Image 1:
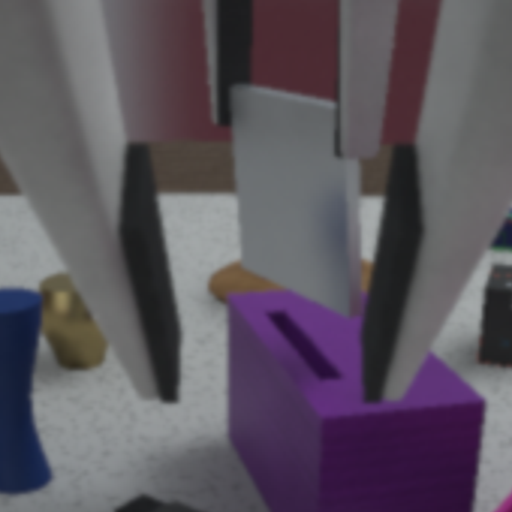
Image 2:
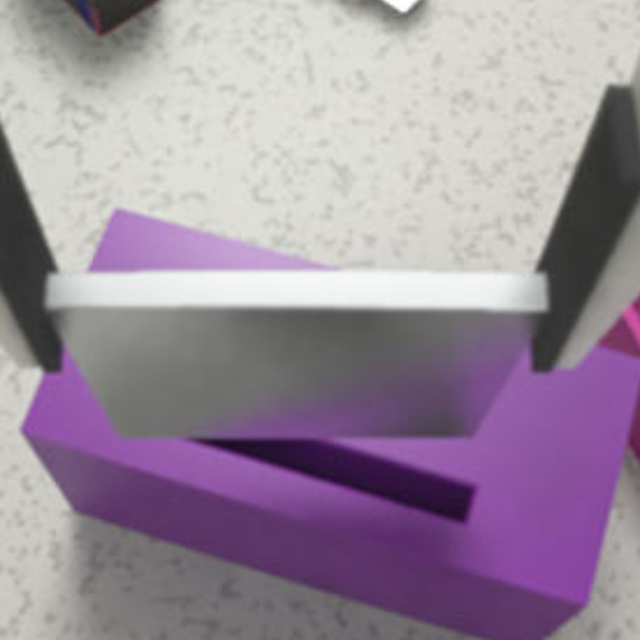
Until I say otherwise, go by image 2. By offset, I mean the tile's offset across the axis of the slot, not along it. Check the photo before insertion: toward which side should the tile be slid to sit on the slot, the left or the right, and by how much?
The right, 1.8 mm
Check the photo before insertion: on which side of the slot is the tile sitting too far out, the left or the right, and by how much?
The left, 1.8 mm
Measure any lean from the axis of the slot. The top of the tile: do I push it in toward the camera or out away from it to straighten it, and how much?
Out away from the camera, 5 degrees
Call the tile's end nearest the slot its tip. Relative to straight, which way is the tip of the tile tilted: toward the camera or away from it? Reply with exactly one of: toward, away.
away
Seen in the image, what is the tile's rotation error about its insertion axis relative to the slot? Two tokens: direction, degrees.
anticlockwise 18
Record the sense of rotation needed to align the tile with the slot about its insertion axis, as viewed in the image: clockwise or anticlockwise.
clockwise
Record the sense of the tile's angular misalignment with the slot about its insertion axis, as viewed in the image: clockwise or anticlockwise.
anticlockwise
